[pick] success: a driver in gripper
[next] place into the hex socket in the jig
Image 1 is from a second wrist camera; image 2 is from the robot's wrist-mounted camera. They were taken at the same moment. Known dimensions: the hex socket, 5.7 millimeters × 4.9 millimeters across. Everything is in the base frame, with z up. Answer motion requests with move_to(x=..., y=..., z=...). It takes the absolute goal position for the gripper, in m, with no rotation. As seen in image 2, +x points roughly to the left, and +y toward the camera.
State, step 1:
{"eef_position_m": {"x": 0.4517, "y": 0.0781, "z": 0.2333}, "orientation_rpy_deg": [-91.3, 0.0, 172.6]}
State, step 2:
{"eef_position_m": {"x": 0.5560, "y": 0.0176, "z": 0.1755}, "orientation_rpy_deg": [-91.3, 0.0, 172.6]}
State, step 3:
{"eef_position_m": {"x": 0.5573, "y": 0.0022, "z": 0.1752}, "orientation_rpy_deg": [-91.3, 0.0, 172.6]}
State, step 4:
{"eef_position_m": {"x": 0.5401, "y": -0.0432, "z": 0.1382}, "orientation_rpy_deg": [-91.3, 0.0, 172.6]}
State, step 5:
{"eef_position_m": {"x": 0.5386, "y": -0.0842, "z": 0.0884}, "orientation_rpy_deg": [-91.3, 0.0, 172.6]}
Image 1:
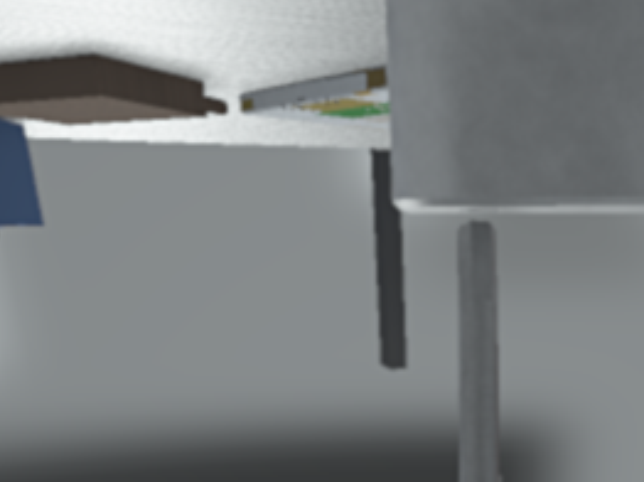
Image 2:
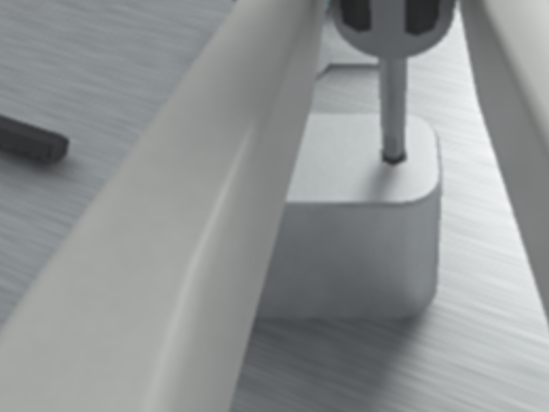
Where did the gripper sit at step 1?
{"x": 0.4517, "y": 0.0781, "z": 0.2333}
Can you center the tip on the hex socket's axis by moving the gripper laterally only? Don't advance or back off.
move_to(x=0.5386, y=-0.0842, z=0.0884)
